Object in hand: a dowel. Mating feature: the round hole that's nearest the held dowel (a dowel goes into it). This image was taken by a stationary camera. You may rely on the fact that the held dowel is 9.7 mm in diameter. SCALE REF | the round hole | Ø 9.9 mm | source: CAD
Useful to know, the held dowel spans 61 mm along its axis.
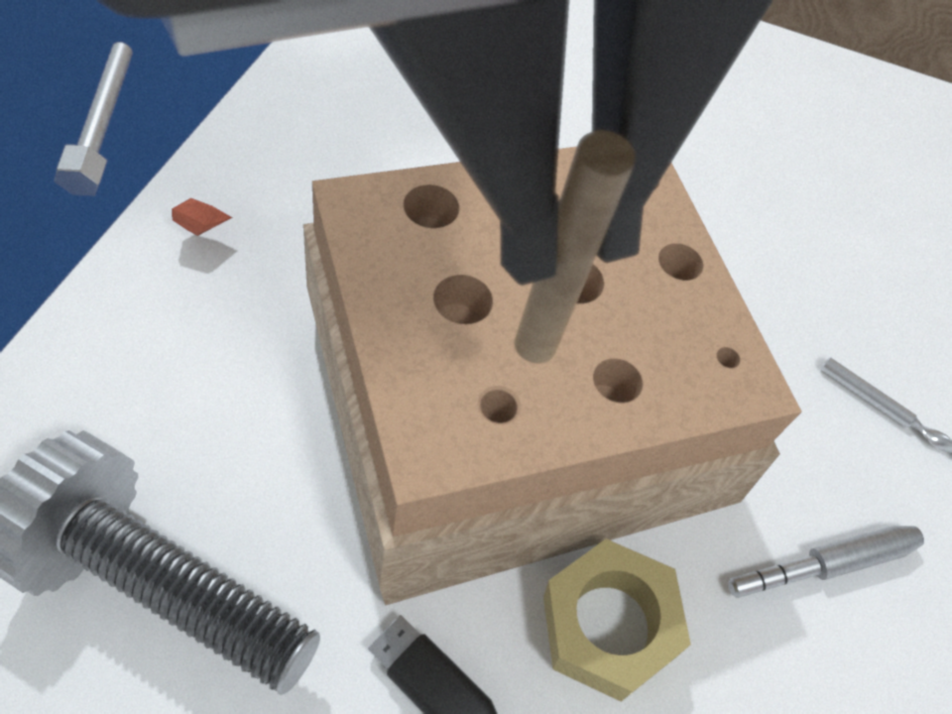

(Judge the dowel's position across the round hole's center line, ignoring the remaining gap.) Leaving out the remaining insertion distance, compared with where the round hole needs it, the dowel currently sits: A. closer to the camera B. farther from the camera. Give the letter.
A
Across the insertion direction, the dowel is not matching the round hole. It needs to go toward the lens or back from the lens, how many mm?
Back from the lens, 4.2 mm.
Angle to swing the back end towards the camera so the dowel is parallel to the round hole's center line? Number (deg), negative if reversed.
-1
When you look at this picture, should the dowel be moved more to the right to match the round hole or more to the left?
left
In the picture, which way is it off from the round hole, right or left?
right
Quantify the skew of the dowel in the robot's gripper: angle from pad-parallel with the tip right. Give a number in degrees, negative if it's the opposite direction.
1
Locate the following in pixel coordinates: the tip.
[535, 344]
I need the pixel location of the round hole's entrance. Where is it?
[499, 404]
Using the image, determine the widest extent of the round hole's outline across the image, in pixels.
38 px
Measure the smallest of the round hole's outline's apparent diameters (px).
33 px
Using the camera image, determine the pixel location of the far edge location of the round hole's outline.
[504, 389]
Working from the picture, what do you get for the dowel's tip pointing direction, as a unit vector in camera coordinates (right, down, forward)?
[-0.13, 0.50, 0.86]
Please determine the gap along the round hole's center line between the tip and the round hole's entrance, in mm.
38.7 mm
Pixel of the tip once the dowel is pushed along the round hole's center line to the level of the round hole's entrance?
[507, 422]
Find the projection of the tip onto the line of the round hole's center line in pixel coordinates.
[525, 324]
